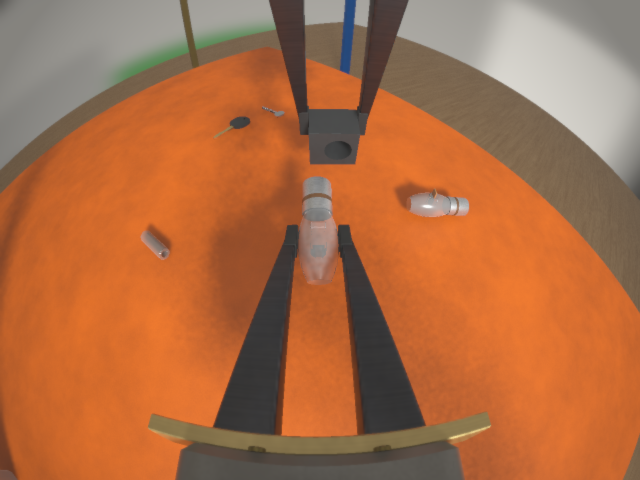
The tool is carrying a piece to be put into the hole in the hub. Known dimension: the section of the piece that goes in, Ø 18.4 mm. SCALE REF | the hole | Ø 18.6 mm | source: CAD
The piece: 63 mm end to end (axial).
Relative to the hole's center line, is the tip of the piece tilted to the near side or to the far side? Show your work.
Tip at (316, 184)
50 mm back along its center line: (318, 259)
If it were straight, that would be at (317, 257)
The difference has a component of 1.5 px to the far side
At about 0.64 px/mm, that's 1.5 / 0.64 = 2.3 mm
Its tail end leans asin(2.3 / 50) = 3° that way, so its tip points to the near side
Final answer: Near side

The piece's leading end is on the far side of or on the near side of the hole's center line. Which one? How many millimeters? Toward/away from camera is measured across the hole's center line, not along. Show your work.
Tip at (316, 184), hole at (338, 150)
Gap along the axis ≈ 23.6 mm
Pushed straight in, it lands at (316, 157)
Its miss has a component of 6.0 px to the far side
Scale that way ≈ 0.99 px/mm
Offset = 6.0 / 0.99 = 6.1 mm
Final answer: Far side, 6.1 mm

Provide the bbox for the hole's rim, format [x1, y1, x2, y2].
[324, 140, 351, 159]

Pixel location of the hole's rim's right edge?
(351, 150)

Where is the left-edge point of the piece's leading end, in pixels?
(303, 185)

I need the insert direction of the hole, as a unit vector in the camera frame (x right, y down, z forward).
[-0.01, -0.91, 0.42]

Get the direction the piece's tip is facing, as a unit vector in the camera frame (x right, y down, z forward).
[-0.03, -0.93, 0.37]

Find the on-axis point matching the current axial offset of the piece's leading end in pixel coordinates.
(339, 177)
